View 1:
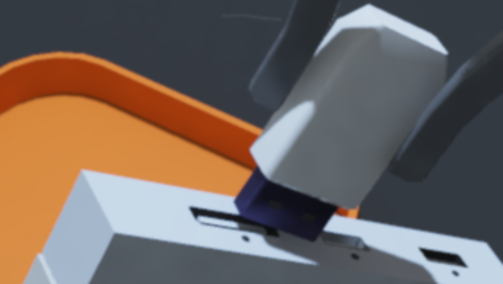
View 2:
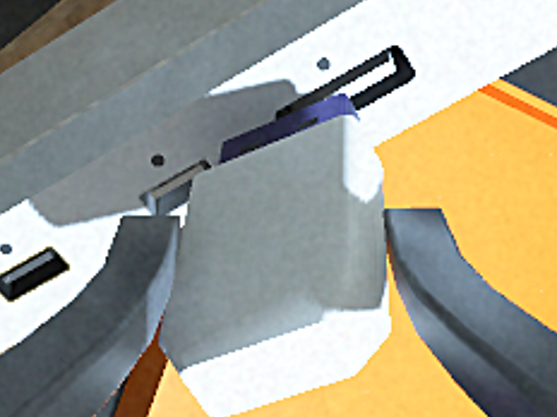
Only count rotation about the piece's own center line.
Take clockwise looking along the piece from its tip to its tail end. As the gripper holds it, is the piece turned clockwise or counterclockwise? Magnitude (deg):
26° clockwise

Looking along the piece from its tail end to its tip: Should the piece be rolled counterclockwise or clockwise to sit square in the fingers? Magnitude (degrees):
26° clockwise

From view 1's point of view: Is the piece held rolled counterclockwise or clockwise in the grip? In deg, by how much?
26° counterclockwise

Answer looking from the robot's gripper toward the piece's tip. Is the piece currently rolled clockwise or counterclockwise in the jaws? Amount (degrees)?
26° counterclockwise
